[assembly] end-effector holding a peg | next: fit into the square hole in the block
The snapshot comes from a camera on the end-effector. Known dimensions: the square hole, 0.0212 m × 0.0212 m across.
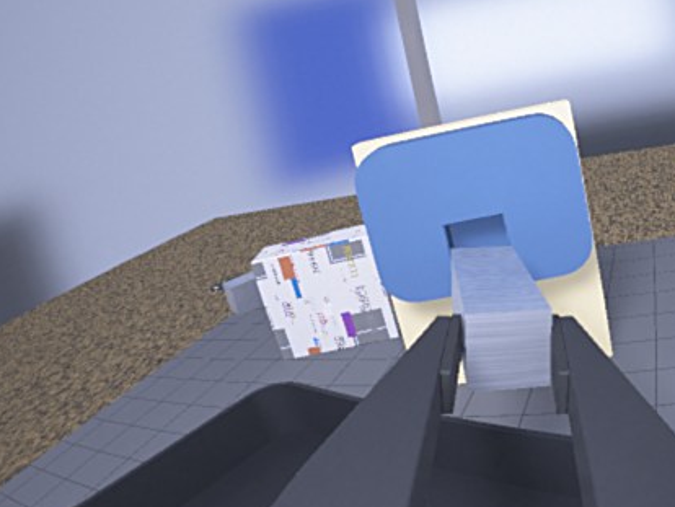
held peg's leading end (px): [481, 276]
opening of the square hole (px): [479, 248]
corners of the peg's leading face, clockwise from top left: [450, 248], [511, 246], [512, 303], [452, 306]
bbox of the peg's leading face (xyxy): [450, 246, 512, 306]
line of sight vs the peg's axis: 18°
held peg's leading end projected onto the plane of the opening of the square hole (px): [483, 260]

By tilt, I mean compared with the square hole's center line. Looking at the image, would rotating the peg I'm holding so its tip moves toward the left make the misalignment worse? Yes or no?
Yes

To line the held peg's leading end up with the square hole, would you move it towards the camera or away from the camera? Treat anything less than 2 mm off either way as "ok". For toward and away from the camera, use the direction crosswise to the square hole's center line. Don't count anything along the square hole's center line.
towards

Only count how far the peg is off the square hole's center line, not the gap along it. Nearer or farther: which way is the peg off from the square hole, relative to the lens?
Farther

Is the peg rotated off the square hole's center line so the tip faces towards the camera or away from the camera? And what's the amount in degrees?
5° away

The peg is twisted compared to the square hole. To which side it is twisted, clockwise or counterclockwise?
Clockwise
